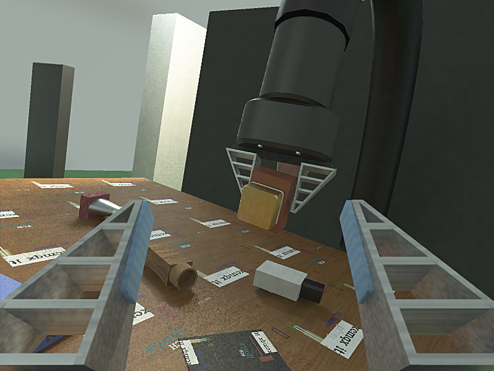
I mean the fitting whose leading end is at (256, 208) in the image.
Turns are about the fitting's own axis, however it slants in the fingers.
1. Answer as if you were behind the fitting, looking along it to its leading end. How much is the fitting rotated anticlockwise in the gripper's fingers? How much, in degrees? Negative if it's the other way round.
4
